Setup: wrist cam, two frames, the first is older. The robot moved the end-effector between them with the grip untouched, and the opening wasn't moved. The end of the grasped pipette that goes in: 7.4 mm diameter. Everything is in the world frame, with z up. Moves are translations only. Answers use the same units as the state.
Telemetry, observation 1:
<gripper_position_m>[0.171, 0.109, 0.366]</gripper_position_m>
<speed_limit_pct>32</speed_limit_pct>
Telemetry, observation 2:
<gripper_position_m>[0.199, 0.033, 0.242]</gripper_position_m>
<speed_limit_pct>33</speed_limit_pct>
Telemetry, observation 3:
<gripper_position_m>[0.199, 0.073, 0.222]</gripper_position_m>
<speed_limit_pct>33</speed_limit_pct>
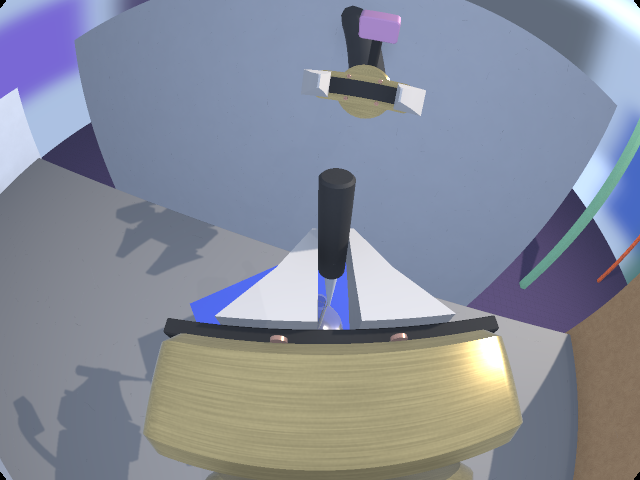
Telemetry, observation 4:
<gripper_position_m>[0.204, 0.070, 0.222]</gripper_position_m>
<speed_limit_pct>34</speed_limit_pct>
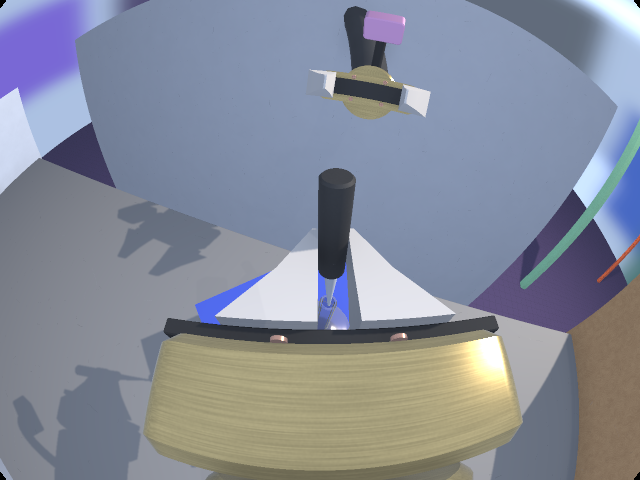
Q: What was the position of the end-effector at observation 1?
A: [0.171, 0.109, 0.366]
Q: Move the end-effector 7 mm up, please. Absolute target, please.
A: [0.204, 0.070, 0.229]
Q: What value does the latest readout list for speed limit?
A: 34%
